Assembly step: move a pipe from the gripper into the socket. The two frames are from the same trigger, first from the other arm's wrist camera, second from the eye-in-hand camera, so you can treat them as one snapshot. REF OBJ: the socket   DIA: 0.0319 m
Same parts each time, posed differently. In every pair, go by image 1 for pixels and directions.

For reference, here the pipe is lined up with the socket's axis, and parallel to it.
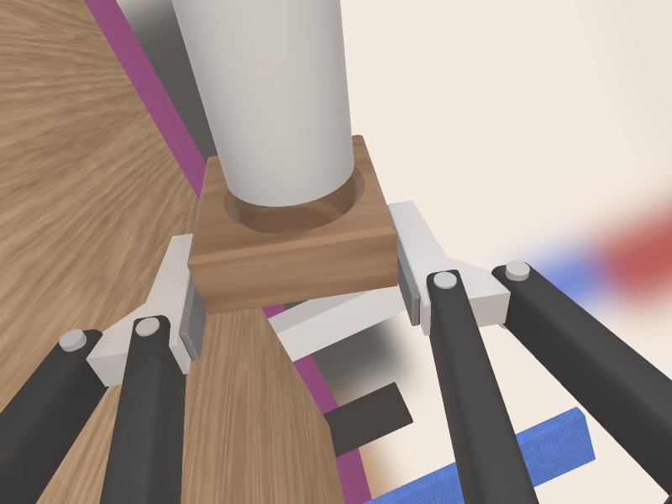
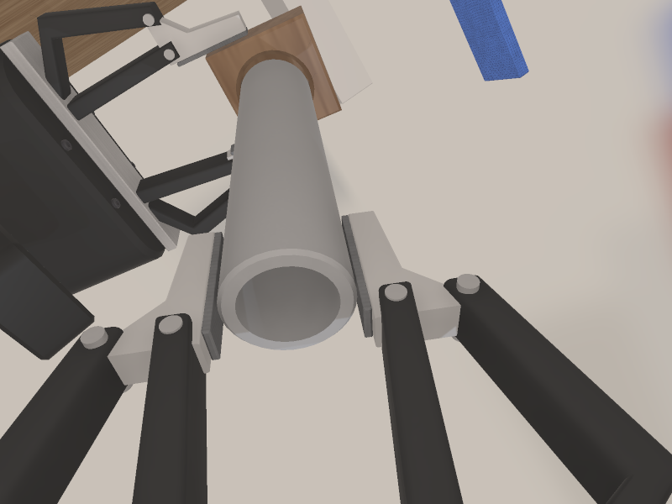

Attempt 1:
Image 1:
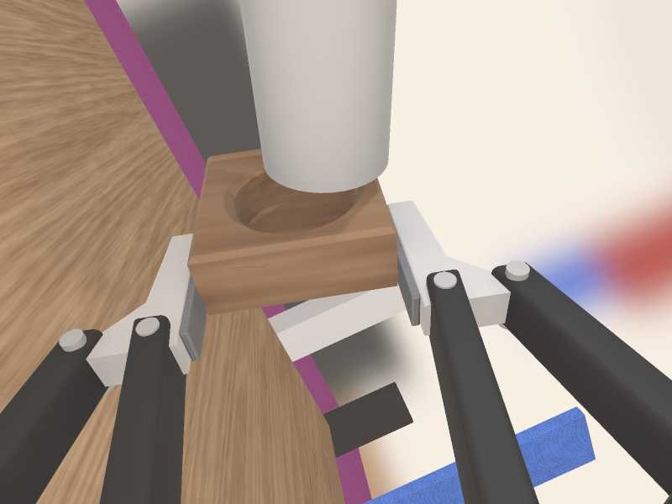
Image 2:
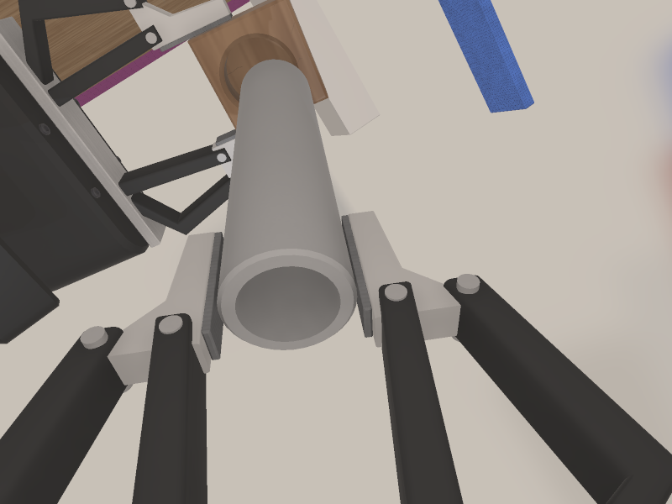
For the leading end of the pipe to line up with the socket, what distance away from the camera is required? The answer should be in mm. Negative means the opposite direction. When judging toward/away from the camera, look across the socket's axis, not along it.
-4

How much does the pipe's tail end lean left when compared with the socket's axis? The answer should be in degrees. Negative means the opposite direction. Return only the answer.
-4

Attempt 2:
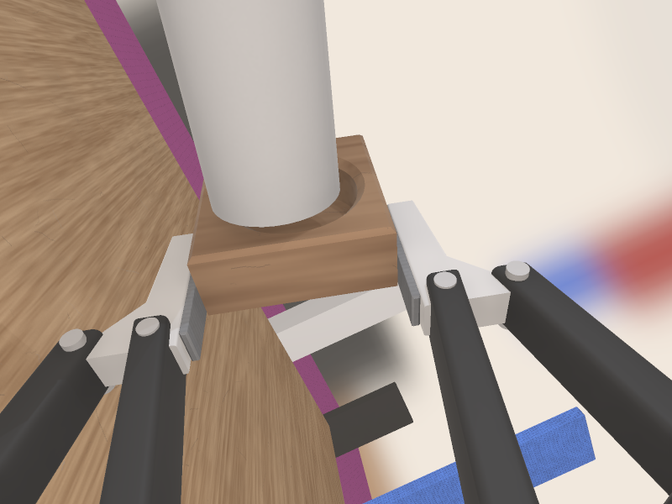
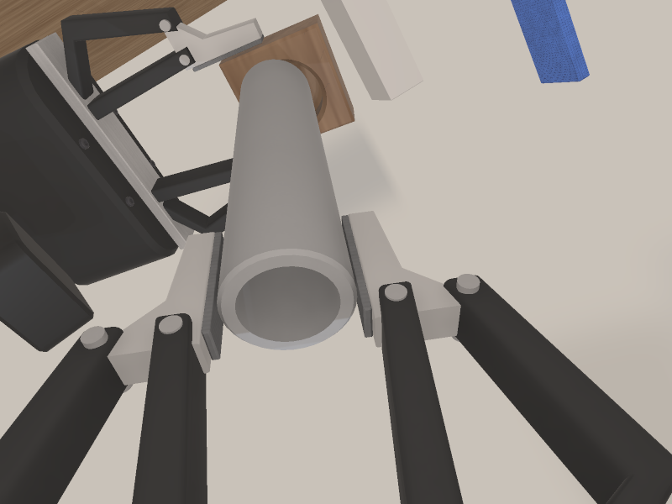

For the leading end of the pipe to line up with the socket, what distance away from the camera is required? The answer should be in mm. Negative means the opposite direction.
3

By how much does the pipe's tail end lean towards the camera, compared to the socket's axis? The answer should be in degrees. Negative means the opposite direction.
-6

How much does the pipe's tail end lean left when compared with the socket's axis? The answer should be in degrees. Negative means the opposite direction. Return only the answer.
-2

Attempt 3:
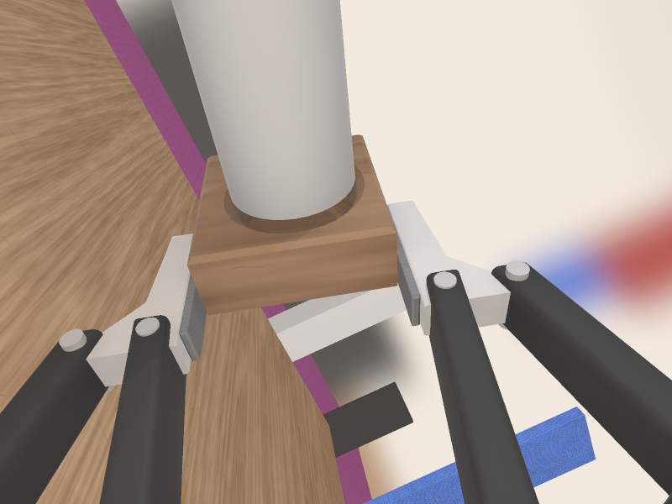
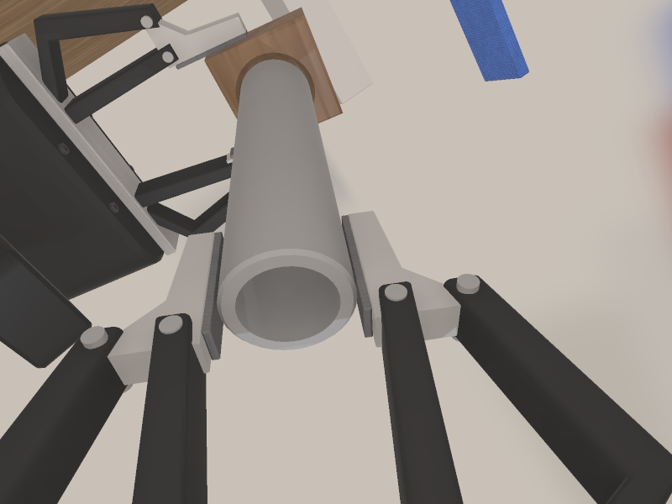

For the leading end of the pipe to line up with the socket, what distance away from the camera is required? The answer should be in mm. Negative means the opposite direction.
0

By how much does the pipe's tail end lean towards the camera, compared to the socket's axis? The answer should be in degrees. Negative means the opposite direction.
0

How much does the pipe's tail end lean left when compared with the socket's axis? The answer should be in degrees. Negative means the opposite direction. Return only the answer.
0

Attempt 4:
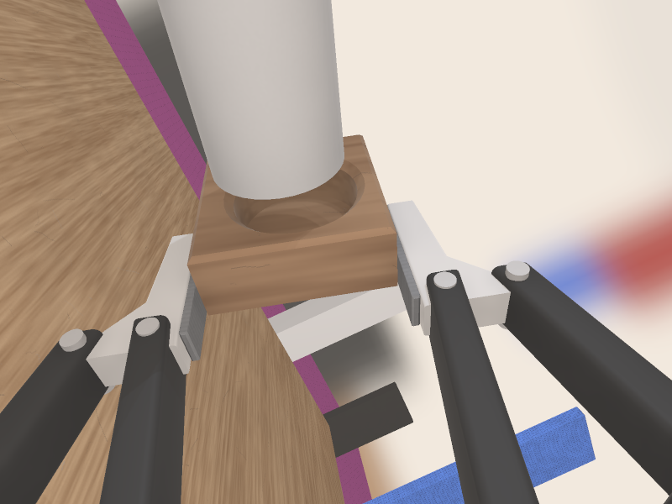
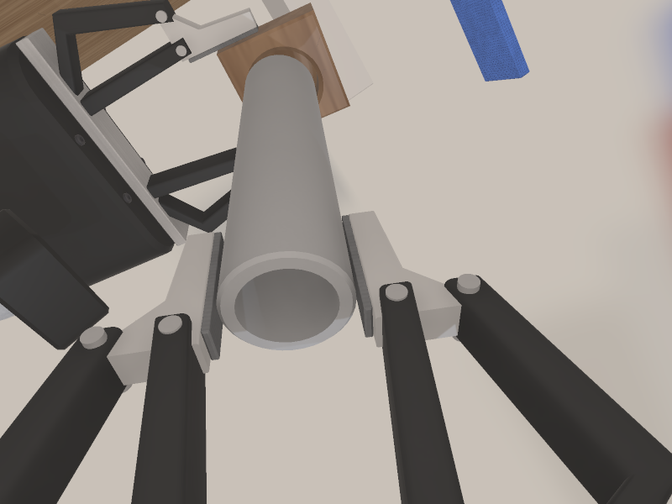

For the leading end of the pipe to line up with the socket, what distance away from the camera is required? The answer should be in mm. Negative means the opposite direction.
2

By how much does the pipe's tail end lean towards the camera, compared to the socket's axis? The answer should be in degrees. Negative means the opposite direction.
1

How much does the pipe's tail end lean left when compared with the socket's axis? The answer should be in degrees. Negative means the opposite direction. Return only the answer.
-1
